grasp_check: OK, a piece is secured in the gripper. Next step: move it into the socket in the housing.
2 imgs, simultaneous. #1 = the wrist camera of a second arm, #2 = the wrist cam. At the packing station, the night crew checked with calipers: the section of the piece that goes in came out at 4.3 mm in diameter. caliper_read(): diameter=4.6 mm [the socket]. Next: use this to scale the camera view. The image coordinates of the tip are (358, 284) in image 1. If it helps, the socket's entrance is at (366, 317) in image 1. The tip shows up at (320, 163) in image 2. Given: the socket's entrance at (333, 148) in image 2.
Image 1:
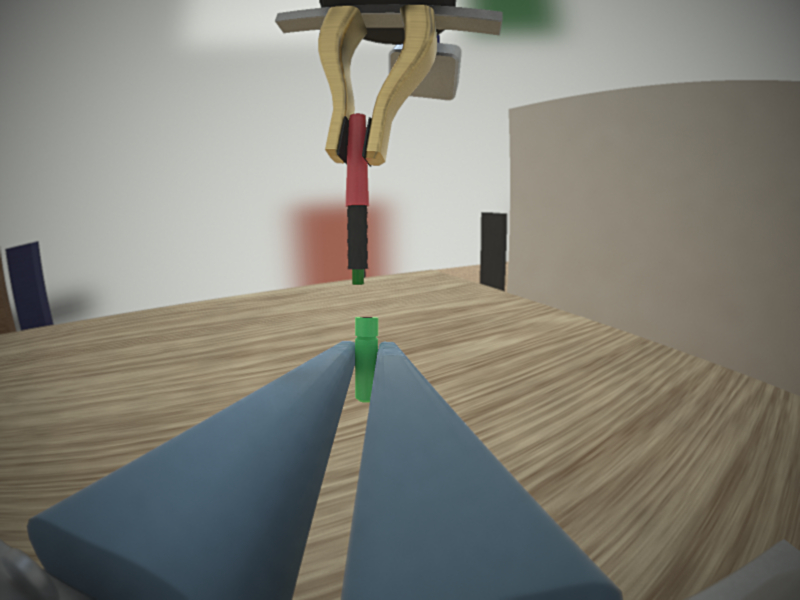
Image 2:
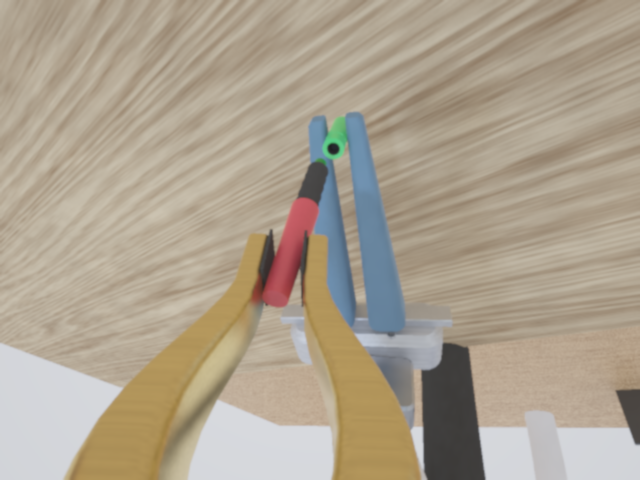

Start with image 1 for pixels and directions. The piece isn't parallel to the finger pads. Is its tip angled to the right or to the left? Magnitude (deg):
right, 8 deg

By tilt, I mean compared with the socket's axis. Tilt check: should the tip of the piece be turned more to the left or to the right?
left

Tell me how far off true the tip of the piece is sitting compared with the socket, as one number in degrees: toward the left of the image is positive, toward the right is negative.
-2°

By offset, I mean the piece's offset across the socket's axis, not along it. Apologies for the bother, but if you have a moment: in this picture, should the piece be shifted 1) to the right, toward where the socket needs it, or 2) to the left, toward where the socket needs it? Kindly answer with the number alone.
1

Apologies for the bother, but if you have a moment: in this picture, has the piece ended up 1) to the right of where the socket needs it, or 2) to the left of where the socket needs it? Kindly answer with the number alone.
2

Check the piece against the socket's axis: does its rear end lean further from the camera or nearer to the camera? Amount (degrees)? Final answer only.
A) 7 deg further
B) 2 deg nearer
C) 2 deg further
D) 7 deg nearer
D
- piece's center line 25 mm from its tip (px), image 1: (357, 213)
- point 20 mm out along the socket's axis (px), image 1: (367, 260)
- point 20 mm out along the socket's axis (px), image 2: (325, 170)
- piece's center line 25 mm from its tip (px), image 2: (306, 204)
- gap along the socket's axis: 11.5 mm
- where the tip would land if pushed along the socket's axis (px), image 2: (325, 151)
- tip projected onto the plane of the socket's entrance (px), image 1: (357, 317)

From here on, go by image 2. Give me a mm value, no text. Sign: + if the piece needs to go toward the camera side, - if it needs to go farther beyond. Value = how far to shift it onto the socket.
2.0
